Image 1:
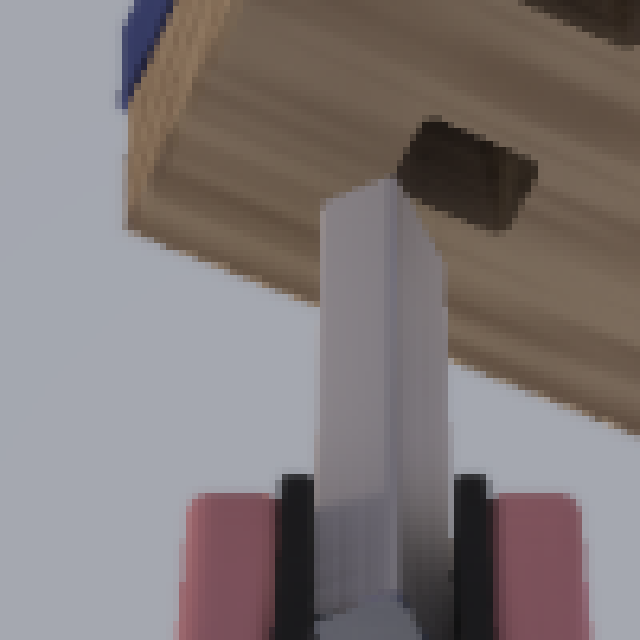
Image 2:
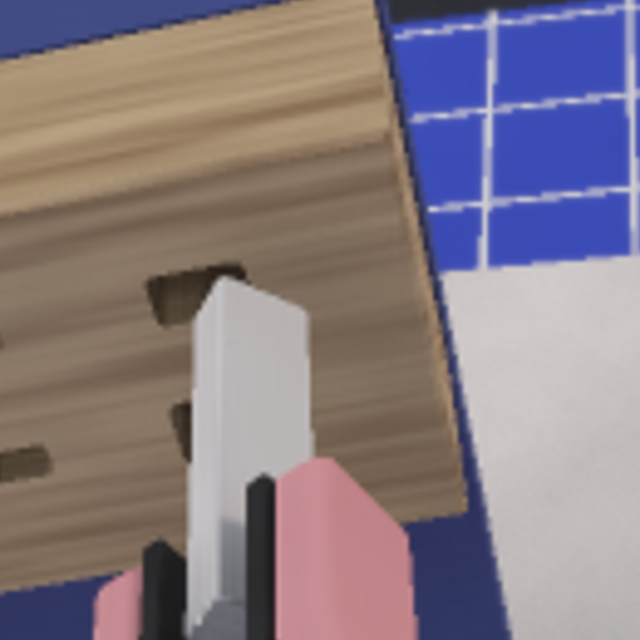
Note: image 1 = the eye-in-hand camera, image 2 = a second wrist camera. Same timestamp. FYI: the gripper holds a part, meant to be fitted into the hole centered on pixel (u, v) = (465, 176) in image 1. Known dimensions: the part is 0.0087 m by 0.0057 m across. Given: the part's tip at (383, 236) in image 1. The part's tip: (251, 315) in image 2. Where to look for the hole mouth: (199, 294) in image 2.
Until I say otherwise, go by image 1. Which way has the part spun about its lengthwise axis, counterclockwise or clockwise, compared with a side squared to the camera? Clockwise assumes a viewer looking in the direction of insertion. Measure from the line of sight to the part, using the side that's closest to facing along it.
counterclockwise

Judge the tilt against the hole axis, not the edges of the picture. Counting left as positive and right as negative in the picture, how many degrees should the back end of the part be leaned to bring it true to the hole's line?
-4.2°

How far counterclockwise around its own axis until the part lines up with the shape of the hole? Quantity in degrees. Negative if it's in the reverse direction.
38.8

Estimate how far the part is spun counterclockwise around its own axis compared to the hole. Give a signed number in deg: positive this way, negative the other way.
-38.8

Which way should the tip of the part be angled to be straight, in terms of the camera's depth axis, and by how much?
Away from the camera, 7.0°

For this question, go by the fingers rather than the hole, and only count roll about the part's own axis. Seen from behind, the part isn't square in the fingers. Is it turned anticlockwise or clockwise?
anticlockwise

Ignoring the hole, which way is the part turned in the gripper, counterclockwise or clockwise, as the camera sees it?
It's turned counterclockwise in the gripper.
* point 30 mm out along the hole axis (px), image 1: (504, 393)
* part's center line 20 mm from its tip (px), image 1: (383, 421)
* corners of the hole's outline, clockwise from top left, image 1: (426, 113), (544, 164), (503, 237), (386, 188)
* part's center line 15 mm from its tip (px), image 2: (251, 420)
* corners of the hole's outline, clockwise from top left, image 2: (142, 279), (241, 260), (256, 310), (159, 328)
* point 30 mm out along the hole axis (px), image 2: (207, 540)
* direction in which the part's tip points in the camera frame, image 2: [0.00, -0.68, 0.74]
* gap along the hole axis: 7.6 mm
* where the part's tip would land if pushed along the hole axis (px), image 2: (248, 257)
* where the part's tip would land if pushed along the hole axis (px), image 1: (377, 186)

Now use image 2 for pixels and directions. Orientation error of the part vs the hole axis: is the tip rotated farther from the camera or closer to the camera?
farther
